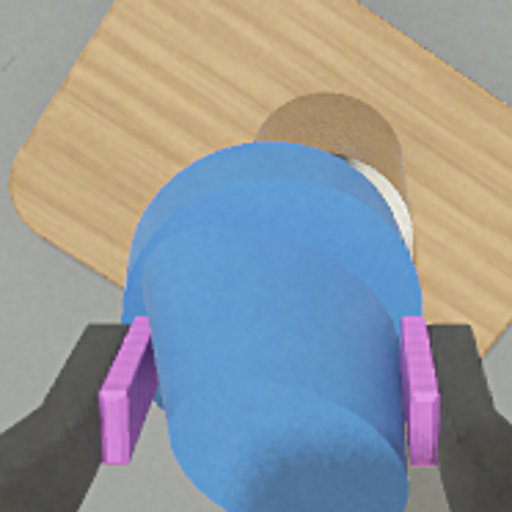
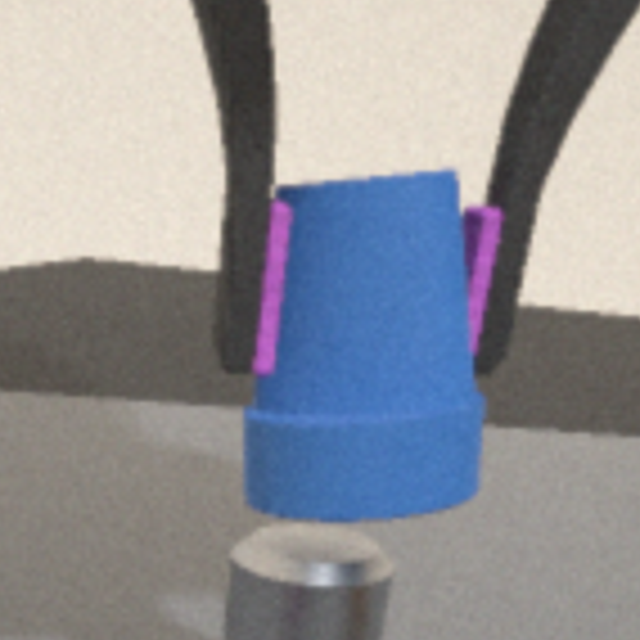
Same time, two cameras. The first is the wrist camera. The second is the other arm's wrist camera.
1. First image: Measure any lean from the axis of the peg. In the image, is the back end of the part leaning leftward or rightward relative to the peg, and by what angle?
Rightward, 7.5°

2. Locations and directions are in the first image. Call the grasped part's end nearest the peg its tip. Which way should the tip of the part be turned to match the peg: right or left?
Right

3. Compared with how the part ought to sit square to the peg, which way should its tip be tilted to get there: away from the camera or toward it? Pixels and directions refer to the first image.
Away from the camera

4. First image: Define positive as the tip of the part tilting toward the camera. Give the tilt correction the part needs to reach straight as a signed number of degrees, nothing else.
-3.1

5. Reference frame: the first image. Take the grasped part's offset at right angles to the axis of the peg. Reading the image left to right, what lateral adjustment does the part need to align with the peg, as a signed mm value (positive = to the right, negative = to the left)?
+4.5 mm

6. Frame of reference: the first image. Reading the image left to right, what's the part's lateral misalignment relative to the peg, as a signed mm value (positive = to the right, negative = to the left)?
-4.5 mm

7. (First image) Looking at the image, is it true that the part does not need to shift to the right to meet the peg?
No

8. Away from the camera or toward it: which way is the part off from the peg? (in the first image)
away

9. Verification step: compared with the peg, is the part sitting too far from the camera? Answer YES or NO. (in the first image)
YES
